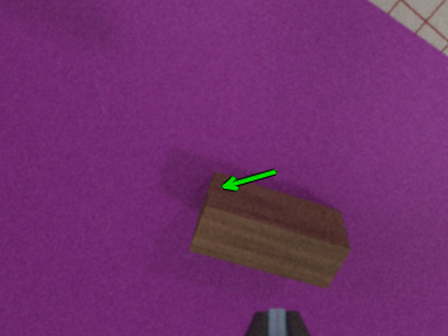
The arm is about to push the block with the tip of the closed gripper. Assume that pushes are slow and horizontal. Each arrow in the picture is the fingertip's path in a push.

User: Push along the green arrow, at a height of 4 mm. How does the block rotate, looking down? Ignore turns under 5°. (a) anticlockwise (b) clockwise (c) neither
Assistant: a
